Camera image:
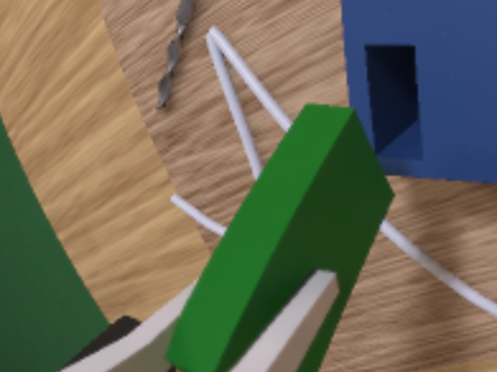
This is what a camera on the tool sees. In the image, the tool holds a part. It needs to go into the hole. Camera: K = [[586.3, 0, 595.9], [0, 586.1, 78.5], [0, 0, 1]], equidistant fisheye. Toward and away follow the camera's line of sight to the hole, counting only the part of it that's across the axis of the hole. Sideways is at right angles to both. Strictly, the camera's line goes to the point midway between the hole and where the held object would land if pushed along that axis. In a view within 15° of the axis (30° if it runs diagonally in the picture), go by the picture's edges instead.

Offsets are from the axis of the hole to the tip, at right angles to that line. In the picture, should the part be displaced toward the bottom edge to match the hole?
No
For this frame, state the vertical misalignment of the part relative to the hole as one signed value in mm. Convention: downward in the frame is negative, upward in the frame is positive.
-4 mm
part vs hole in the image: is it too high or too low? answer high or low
low
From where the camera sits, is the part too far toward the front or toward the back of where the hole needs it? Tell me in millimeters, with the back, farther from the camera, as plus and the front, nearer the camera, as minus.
+5 mm
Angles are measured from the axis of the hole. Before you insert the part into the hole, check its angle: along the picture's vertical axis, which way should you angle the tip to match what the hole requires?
Down
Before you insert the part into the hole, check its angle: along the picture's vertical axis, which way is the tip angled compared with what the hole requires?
Up
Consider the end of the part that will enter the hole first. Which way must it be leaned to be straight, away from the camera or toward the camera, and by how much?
Away from the camera, 21°
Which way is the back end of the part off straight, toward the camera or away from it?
Away from the camera, by 21°.
